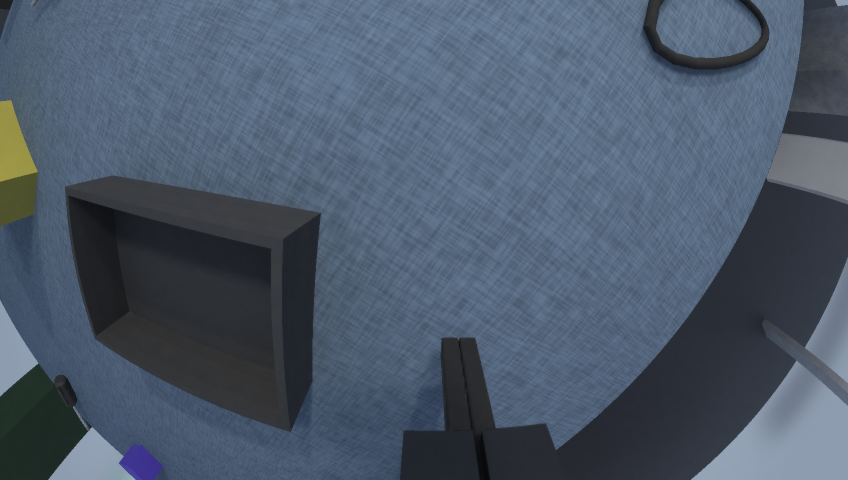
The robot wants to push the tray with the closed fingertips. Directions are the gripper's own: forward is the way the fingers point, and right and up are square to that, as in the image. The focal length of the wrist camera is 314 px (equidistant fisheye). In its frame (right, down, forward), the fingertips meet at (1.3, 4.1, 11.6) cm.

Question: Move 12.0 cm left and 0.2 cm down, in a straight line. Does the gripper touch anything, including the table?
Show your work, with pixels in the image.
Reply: Path of the gripper's tip: (457, 346) to (196, 328)
Height above the table: 2.1 cm to 2.1 cm
After 5.7 cm, a finger hits the tray at (283, 355).
Answer: Yes.
